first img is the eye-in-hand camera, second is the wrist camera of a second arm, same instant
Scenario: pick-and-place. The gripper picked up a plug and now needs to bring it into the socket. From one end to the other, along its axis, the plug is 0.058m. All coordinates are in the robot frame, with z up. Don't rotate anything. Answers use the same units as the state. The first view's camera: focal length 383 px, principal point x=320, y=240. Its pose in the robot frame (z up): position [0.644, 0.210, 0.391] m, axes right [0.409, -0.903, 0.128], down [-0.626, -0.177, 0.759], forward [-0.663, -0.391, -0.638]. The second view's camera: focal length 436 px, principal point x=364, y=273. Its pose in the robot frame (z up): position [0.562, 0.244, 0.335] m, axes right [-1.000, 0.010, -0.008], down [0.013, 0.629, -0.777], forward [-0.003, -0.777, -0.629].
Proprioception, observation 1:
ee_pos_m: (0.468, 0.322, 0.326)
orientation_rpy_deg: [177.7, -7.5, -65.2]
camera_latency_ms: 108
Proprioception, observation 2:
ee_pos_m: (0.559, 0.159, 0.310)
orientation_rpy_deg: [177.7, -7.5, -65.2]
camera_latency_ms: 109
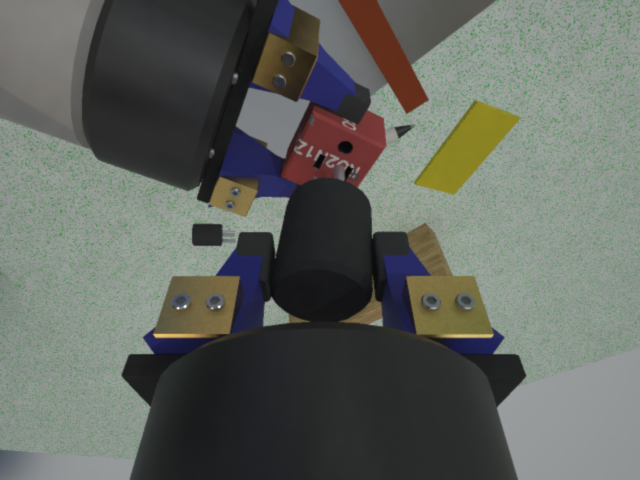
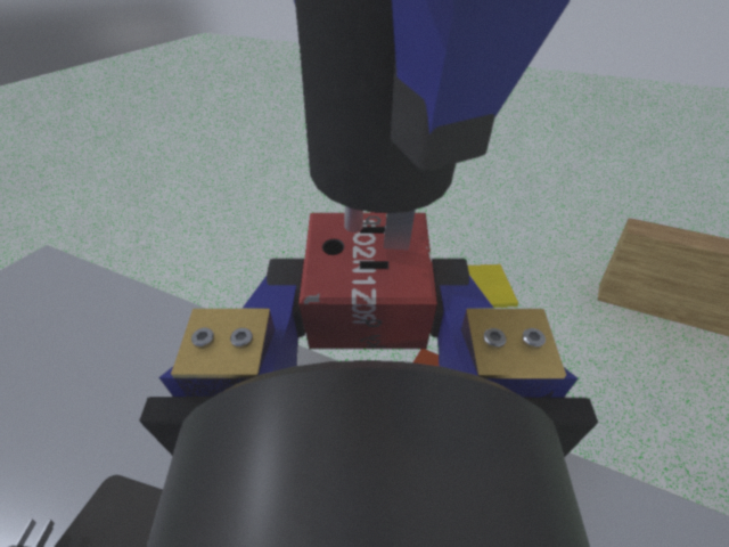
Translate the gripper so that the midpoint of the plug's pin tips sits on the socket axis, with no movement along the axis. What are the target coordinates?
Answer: (0.565, 0.159, 0.310)
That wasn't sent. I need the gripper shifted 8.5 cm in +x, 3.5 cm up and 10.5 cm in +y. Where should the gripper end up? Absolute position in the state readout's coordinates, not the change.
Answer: (0.644, 0.264, 0.345)
